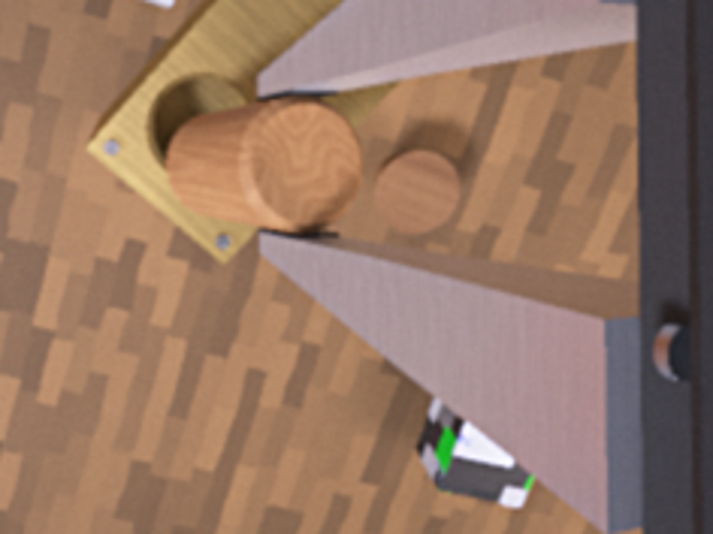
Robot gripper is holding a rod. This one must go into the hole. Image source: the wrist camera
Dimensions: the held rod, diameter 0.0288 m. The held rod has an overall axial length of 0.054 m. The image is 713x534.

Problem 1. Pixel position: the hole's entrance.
[202, 128]
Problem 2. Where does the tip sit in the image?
[214, 165]
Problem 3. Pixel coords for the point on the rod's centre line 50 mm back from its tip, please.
[297, 164]
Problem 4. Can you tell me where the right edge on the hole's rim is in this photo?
[253, 128]
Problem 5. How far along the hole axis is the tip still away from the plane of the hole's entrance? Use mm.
Hard to tell when looking along the axis: about 0 to 20 mm. A look from the side would settle it.
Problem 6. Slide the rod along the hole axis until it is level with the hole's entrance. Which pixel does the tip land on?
[210, 152]
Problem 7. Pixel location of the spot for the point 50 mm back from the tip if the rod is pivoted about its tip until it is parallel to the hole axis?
[231, 224]
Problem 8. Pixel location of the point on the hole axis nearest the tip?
[206, 140]
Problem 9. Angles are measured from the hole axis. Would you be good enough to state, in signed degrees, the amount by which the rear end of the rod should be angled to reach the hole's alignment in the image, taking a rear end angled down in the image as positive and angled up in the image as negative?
+14°
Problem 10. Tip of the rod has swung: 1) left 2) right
1
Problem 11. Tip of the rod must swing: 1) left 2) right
2
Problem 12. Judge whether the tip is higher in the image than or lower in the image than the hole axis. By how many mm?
Lower, 7.1 mm
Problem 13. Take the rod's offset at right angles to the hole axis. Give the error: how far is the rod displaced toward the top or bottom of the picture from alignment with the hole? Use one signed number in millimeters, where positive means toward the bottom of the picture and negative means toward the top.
+7.1 mm
